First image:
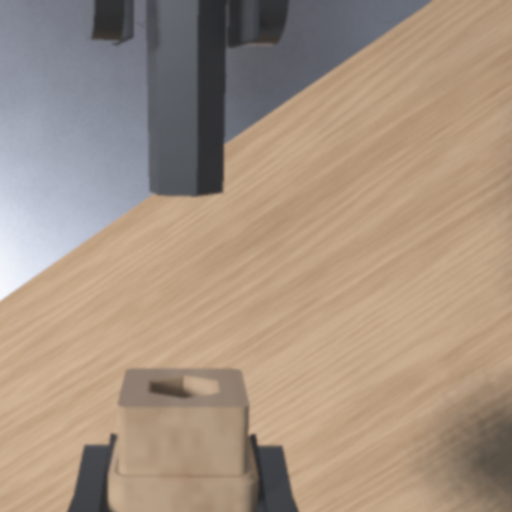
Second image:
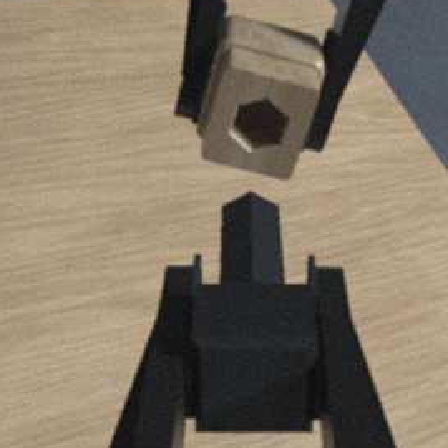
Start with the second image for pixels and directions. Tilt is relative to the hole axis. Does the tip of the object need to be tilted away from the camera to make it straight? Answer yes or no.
no
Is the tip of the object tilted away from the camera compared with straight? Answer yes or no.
yes
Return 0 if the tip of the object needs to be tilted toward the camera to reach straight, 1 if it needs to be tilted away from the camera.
0
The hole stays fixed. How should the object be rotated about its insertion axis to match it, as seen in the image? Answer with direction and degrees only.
clockwise 15 degrees
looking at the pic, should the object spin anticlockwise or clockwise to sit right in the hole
clockwise
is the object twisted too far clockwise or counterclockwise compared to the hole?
counterclockwise
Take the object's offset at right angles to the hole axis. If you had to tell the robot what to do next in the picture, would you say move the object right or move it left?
I'd say move it right.
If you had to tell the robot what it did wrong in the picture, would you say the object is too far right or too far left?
I'd say it's too far left.
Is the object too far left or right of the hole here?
left
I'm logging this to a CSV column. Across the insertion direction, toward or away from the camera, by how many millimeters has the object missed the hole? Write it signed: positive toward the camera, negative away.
-4.0
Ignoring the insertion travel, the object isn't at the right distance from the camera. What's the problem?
It's too far from the camera.
